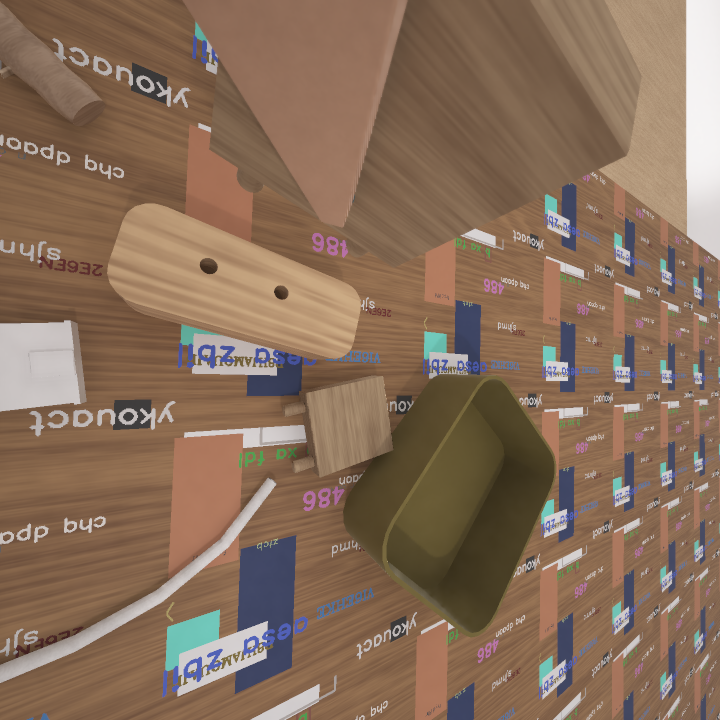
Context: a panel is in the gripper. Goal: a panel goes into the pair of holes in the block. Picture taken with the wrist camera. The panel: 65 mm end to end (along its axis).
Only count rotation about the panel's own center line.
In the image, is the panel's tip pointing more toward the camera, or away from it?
Away
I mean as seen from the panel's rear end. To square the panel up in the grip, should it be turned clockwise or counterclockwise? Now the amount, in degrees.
0 degrees
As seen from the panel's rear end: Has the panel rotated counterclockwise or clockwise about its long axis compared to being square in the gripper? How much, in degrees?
0 degrees
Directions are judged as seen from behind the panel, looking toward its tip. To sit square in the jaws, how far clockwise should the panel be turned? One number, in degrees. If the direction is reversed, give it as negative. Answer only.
0
